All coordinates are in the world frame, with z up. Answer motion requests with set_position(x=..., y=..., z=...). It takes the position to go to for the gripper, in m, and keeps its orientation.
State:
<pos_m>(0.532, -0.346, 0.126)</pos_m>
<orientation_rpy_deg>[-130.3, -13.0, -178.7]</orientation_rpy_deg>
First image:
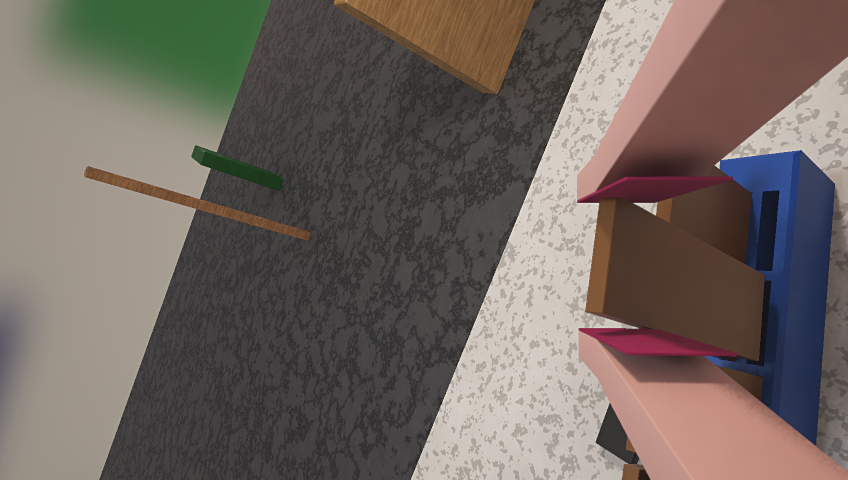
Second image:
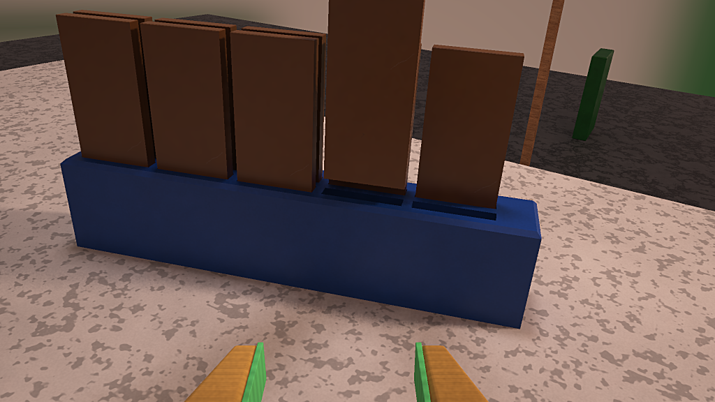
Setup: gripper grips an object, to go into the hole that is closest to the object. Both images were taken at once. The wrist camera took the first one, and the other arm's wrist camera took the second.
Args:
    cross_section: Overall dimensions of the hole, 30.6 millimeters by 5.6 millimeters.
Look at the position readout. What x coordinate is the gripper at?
0.532 m
